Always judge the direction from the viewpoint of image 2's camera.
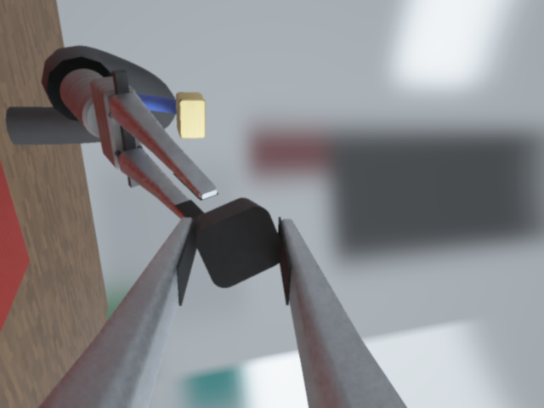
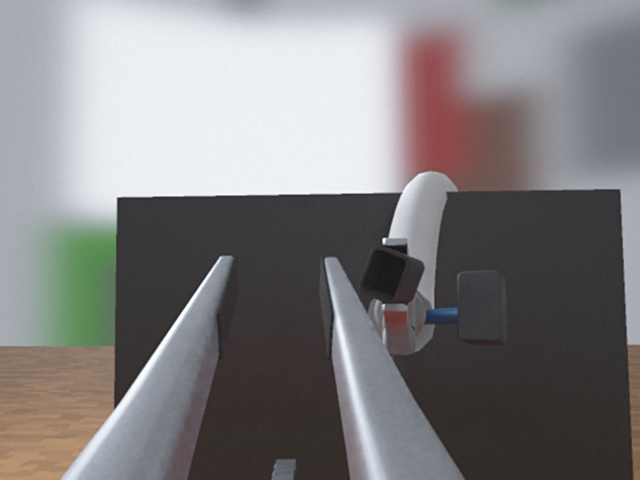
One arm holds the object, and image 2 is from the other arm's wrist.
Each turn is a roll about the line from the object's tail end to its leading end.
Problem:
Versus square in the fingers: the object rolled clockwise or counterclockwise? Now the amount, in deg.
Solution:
24° clockwise
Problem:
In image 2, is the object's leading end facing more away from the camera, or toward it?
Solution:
Toward
